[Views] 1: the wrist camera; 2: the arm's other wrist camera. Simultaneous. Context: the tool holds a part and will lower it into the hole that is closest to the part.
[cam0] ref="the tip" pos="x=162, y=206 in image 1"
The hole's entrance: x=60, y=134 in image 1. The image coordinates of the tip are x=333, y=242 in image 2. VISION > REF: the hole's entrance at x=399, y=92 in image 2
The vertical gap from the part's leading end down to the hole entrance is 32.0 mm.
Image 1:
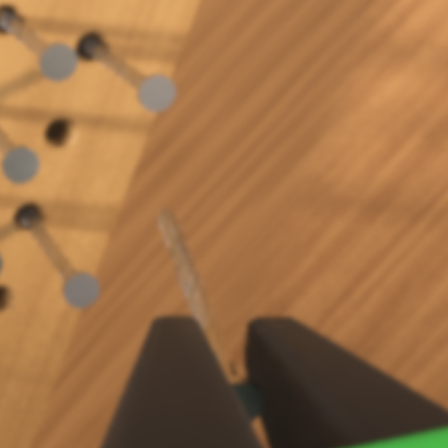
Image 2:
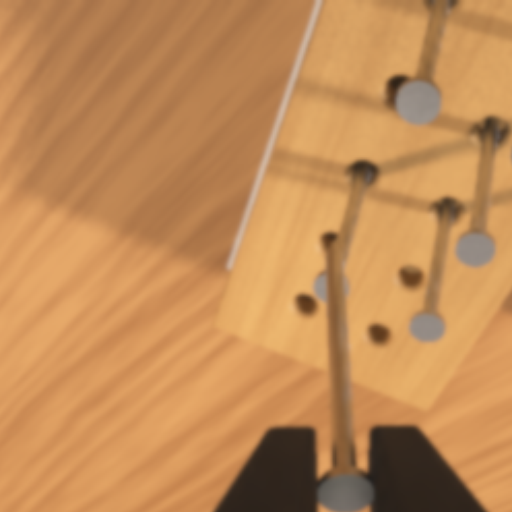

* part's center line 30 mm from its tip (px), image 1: x=216, y=350
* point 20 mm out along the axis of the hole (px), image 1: x=105, y=179
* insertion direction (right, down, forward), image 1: [-0.20, -0.23, 0.95]
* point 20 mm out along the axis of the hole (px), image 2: x=377, y=179
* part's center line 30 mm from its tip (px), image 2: x=342, y=425
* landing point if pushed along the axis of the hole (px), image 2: x=376, y=94
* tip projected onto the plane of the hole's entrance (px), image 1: x=80, y=129
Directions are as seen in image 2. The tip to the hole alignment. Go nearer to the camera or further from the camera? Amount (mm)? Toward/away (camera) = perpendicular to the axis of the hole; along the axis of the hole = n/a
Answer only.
nearer, 1.1 mm
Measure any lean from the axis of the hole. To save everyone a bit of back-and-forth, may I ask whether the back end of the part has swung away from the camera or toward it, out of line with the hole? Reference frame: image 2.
Toward
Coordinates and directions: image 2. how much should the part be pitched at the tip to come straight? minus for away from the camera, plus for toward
+8°
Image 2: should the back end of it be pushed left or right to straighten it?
left
